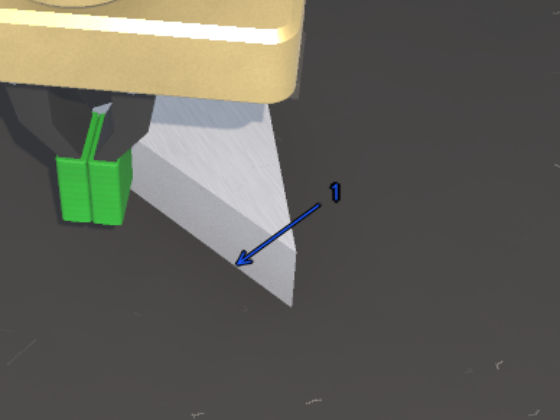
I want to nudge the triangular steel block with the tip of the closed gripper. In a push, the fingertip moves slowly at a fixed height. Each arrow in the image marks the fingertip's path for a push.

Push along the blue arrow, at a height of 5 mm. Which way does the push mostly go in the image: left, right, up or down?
left

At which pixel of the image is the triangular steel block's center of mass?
(213, 162)

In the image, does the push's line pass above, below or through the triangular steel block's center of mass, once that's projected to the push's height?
Below it

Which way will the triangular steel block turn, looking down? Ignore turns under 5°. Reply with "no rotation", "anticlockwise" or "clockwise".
clockwise
